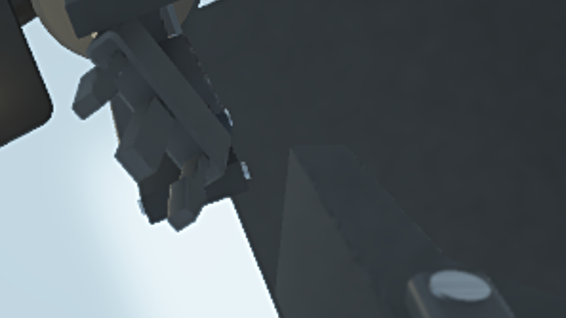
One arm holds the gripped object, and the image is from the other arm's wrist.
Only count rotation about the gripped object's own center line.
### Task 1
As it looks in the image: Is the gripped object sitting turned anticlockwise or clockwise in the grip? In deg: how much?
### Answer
19° anticlockwise
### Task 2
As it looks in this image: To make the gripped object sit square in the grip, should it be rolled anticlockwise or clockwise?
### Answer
Clockwise
